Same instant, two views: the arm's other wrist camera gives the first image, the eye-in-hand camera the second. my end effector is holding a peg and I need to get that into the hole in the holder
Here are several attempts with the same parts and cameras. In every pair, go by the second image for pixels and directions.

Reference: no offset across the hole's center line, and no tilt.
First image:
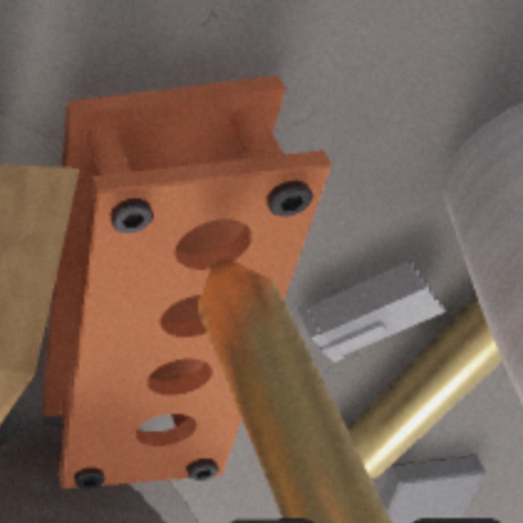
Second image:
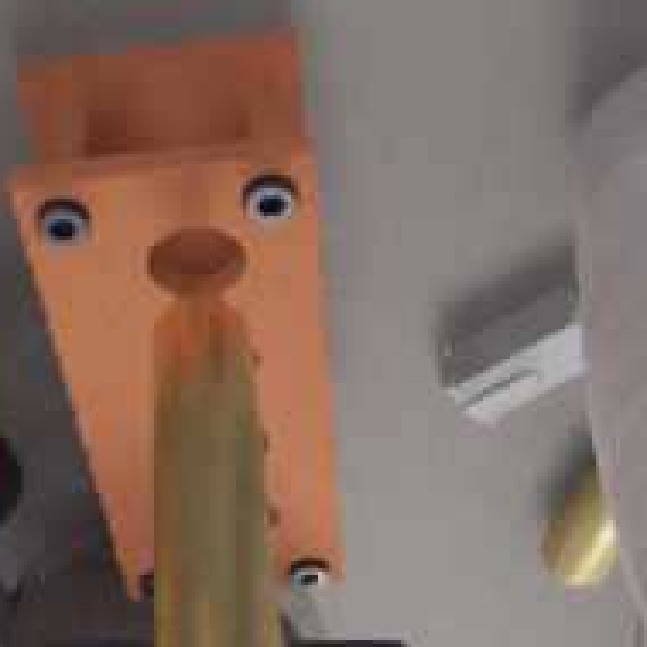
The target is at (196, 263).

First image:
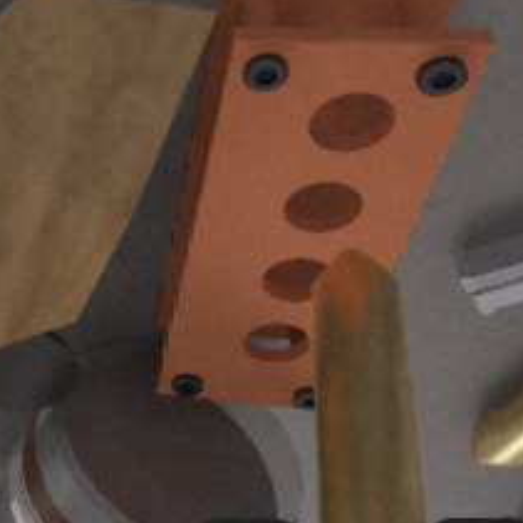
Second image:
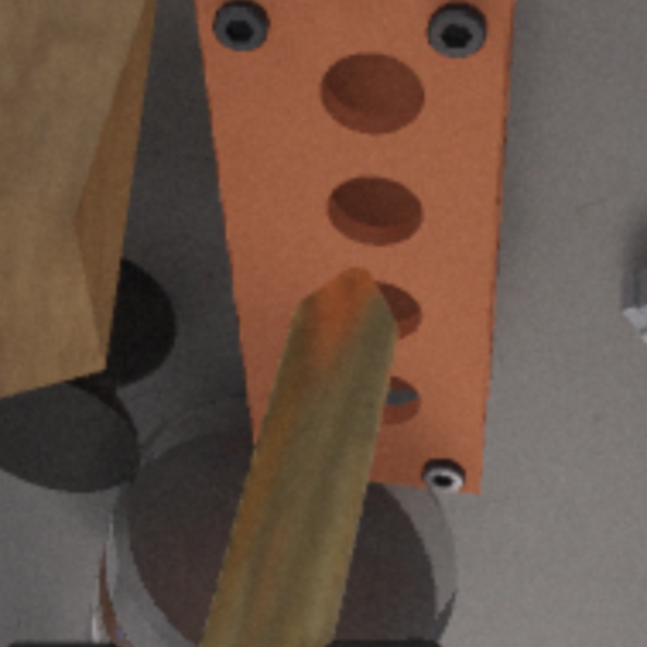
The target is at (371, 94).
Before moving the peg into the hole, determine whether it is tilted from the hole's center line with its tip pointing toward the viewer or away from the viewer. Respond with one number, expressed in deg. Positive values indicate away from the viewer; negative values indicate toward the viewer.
-5
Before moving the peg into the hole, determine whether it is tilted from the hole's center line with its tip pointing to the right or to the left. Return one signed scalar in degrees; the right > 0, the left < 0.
3
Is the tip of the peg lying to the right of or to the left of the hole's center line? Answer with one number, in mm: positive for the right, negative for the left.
2.5
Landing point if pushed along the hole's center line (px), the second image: (378, 169)
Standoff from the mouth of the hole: 18.6 mm
